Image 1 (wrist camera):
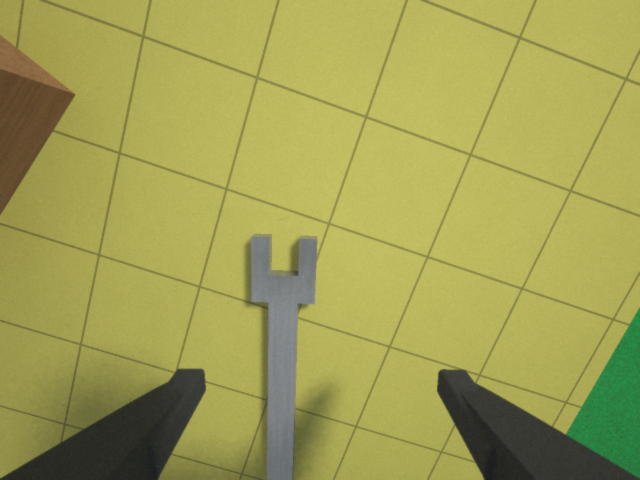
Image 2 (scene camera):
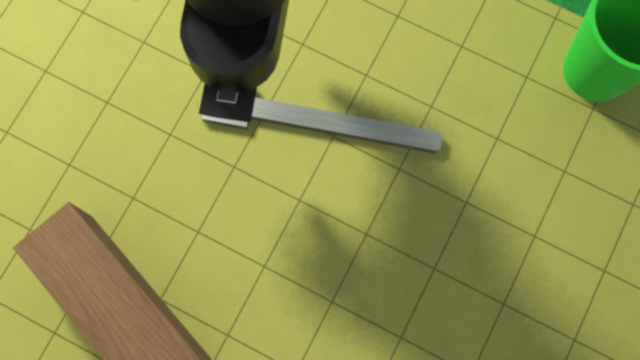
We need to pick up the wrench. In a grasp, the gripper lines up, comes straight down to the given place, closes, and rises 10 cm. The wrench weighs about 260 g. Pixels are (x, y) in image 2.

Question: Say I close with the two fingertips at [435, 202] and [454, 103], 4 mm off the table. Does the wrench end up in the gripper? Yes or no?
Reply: No
